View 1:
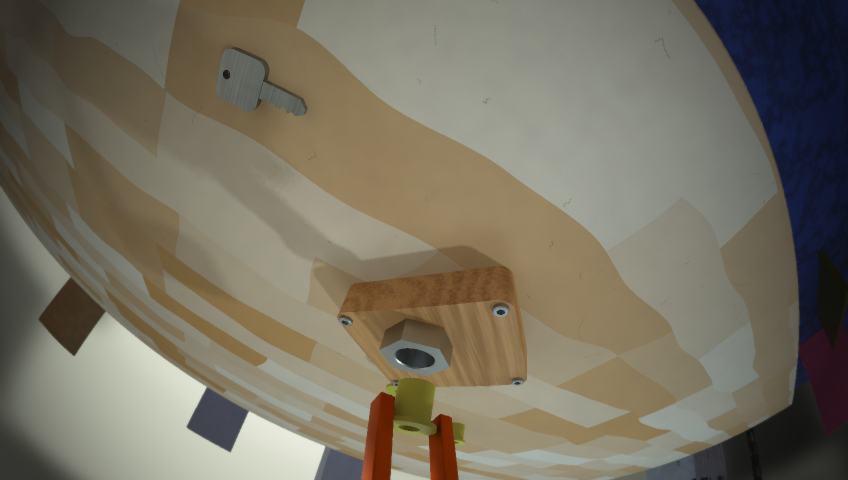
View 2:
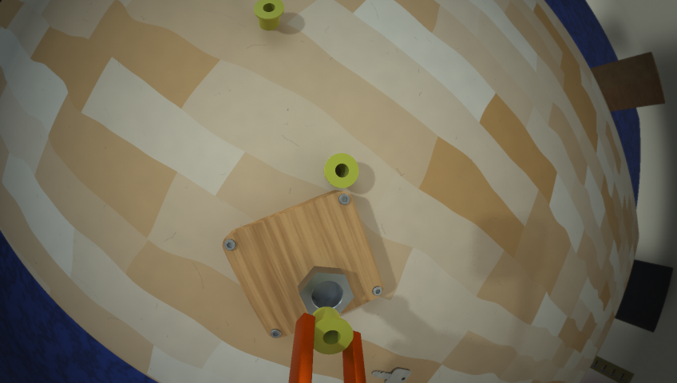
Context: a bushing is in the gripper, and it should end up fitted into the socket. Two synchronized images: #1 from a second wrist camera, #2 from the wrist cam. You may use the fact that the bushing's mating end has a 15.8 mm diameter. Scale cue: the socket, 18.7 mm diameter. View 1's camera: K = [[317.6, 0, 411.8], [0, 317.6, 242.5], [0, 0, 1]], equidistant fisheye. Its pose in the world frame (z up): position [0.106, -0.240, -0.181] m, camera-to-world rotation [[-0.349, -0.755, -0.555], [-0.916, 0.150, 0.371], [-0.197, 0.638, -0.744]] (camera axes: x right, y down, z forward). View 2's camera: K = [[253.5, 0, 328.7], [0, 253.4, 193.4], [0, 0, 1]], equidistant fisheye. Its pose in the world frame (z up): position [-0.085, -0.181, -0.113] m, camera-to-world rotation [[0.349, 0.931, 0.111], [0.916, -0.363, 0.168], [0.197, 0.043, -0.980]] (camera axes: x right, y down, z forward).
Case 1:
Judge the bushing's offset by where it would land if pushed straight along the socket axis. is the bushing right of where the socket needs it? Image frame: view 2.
no

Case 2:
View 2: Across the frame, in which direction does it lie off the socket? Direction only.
left

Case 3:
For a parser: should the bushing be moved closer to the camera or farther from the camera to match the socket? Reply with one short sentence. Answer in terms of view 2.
It should be moved closer to the camera.

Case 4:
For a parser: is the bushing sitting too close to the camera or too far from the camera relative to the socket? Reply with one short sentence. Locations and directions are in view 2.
It is too far from the camera.

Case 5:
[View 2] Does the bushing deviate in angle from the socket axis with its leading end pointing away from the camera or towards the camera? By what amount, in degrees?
2 deg away

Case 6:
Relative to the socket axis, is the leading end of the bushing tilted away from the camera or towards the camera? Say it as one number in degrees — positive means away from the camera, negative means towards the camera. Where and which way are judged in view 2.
2

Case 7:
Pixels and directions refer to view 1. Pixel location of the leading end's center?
(417, 385)

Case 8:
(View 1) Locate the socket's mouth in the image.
(414, 359)

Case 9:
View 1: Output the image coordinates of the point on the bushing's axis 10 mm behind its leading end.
(413, 407)

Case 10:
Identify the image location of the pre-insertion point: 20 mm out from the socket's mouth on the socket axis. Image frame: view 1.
(405, 398)

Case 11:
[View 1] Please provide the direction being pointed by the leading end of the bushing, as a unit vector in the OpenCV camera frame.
[0.17, -0.66, 0.73]

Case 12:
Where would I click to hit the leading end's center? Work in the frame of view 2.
(325, 319)

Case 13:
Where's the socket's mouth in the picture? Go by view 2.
(327, 296)

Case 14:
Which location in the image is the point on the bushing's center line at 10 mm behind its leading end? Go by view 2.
(328, 328)

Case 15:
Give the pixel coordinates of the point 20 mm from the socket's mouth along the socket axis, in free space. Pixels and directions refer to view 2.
(334, 311)

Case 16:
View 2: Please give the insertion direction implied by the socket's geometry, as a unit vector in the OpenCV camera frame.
[-0.20, -0.04, 0.98]

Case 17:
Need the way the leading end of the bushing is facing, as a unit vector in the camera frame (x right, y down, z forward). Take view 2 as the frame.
[-0.17, -0.01, 0.99]

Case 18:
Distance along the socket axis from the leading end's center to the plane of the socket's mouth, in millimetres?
15.8 mm

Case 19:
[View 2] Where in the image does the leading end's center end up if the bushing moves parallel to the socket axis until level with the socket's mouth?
(320, 306)

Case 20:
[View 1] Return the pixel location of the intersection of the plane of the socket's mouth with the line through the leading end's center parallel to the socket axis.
(423, 353)
